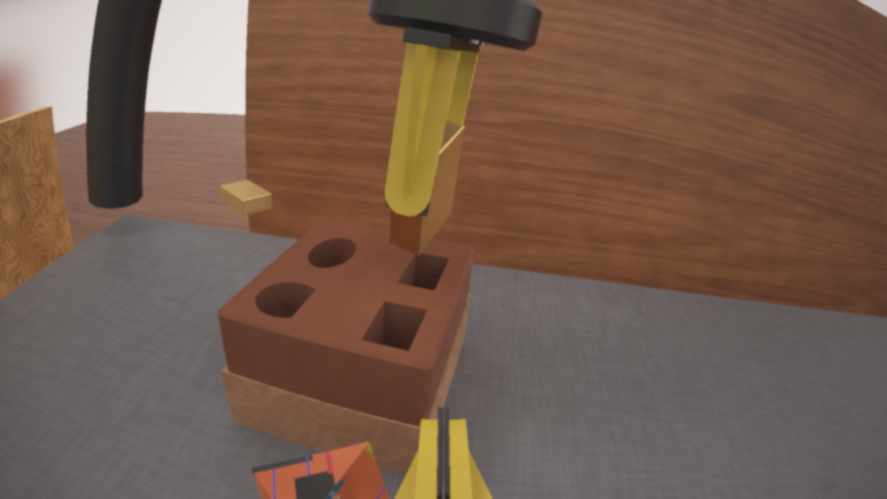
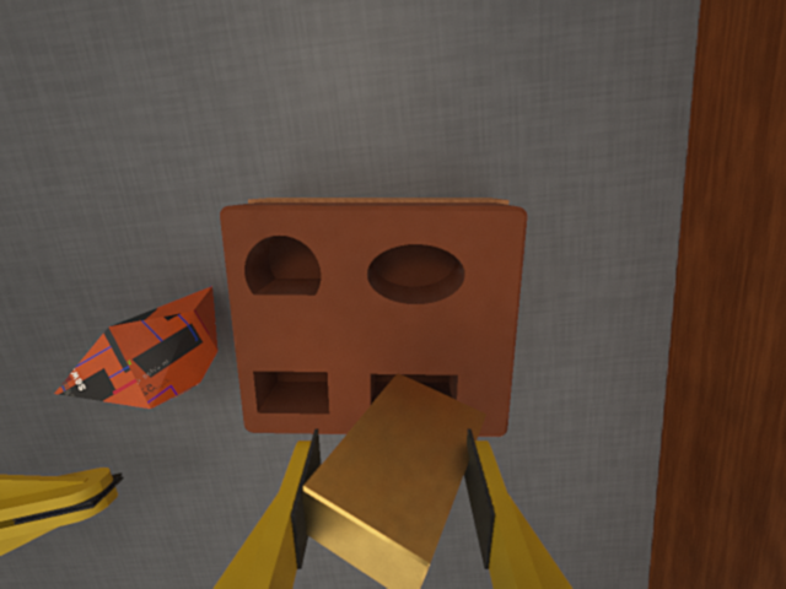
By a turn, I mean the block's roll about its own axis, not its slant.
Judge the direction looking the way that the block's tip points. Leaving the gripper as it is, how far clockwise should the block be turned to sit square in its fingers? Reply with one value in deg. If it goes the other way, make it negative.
-12
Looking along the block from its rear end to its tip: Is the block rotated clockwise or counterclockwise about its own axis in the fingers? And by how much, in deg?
12° clockwise
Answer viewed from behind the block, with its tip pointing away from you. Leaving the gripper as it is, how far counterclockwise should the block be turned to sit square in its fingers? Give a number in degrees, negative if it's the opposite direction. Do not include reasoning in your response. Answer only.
12
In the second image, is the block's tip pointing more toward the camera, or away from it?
Away
